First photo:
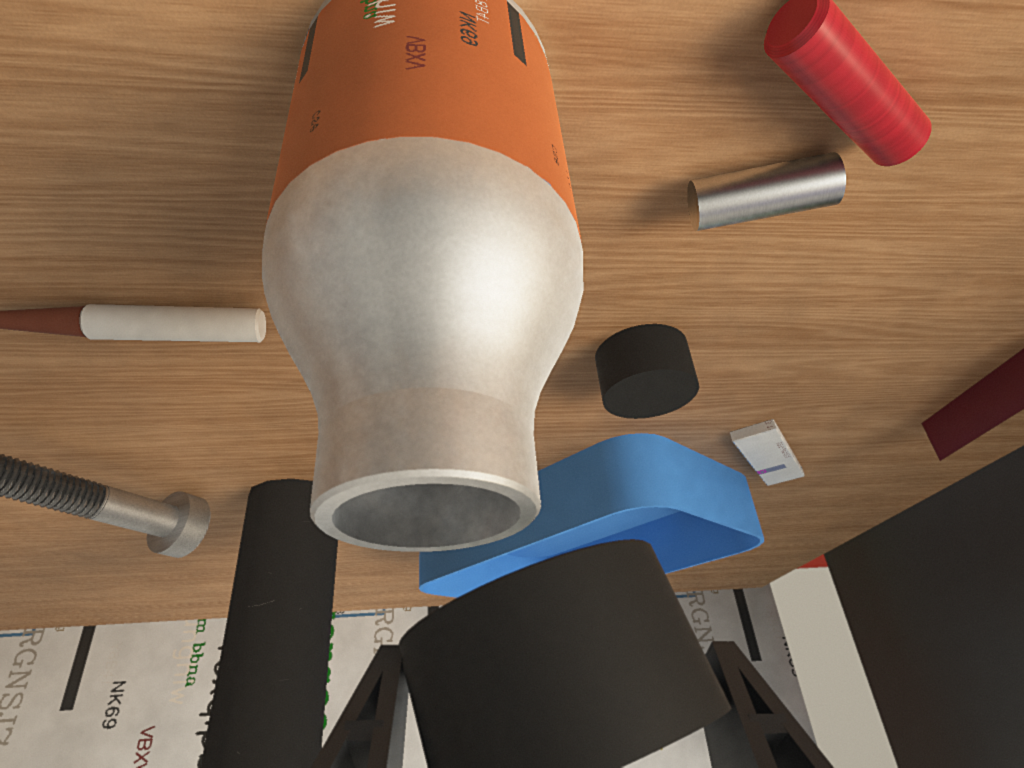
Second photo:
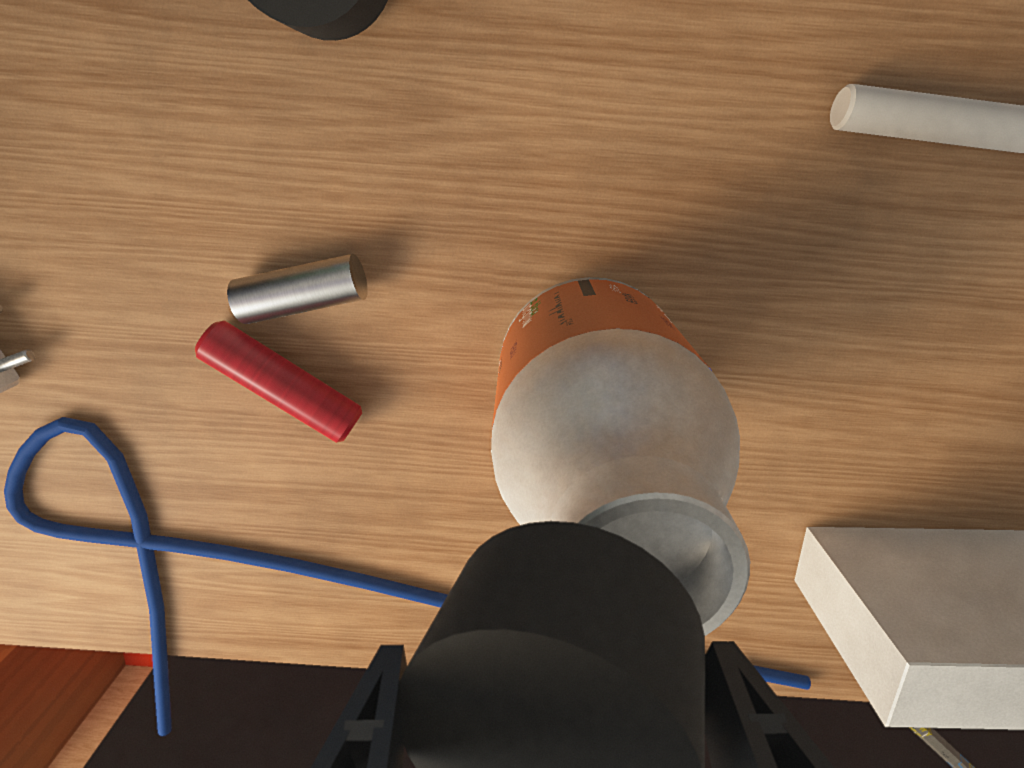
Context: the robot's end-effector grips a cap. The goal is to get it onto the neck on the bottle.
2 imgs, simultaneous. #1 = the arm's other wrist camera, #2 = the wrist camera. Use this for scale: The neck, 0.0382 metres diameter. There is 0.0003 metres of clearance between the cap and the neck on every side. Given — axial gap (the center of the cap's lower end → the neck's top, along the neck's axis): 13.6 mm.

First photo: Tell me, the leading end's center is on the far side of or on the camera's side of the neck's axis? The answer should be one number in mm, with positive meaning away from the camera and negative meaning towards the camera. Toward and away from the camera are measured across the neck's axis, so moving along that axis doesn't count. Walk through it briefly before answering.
The first photo: leading end at [528, 598], neck at [428, 519]
The second photo: leading end at [574, 626], neck at [650, 580]
Let g be the gap along the axis, d the offset away from the first photo's camera, and s the offset to the right in the first photo
s ≈ 15.9 mm
In the first photo it looks 12.8 mm out along the axis: 0.94 g + 0.33 d - 0.03 s = 12.8
In the second photo it looks 4.4 mm out along the axis: 0.66 g - 0.71 d - 0.24 s = 4.4
Solving: g = 13.7 mm, d = 1.2 mm
Final answer: 1.2
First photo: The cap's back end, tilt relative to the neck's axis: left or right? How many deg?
right, 16°
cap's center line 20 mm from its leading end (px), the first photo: [578, 735]
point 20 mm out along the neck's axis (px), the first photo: [428, 648]
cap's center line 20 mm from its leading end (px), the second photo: [545, 729]
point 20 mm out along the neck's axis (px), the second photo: [675, 664]
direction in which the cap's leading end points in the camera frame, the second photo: [0.29, -0.36, 0.89]
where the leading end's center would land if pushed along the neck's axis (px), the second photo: [568, 573]
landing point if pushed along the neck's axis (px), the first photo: [521, 516]
